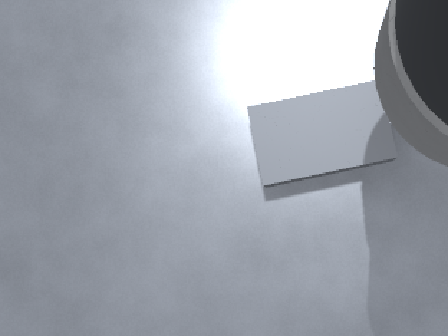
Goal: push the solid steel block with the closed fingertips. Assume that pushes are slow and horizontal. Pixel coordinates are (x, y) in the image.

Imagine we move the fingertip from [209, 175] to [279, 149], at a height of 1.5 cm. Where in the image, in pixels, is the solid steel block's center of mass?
[321, 134]

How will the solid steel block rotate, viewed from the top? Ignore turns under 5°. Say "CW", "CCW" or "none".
none
